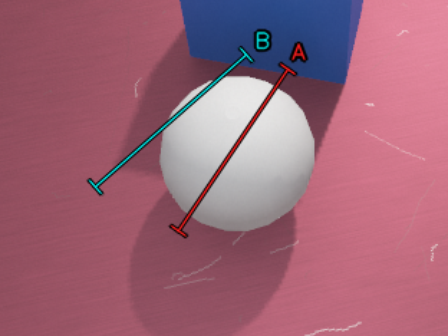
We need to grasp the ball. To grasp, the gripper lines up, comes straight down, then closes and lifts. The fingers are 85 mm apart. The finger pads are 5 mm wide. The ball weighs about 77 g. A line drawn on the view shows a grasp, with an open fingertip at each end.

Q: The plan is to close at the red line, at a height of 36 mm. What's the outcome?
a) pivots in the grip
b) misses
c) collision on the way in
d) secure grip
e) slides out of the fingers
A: d
